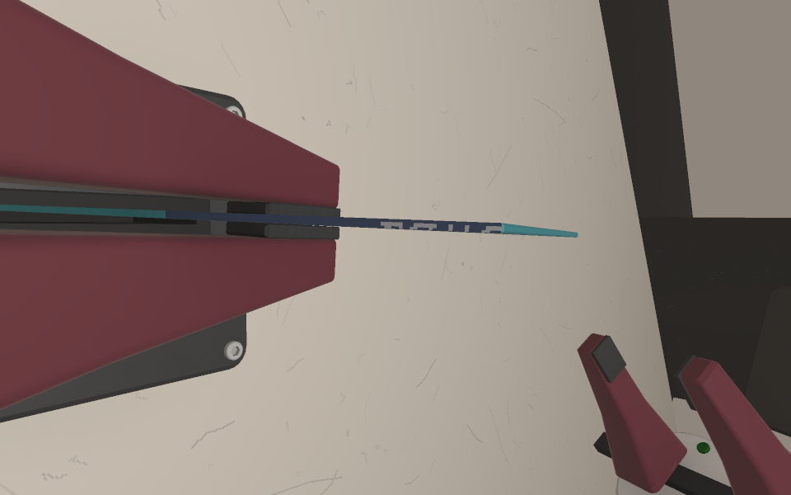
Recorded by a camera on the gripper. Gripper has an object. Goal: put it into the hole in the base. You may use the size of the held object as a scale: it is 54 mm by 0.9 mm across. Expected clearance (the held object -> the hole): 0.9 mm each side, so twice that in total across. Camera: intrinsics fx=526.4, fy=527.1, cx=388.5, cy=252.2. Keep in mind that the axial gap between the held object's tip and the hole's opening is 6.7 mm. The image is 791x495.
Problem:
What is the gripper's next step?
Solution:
Tilt the object's back end 14.1 degrees toward the viewer, pivoting on its tip. Move the object 0.8 mm toward the bottom of the picture and 6.5 mm toward the viewer. Then push it straight in.
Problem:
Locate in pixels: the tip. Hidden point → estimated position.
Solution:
(116, 213)
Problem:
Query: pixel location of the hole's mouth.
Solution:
(69, 217)
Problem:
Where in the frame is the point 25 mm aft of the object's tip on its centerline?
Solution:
(208, 217)
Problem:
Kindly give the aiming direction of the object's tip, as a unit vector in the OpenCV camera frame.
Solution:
[-0.90, -0.06, 0.44]
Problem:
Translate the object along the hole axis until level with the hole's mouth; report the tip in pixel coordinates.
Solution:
(103, 213)
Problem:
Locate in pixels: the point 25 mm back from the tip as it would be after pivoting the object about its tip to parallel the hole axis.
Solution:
(178, 214)
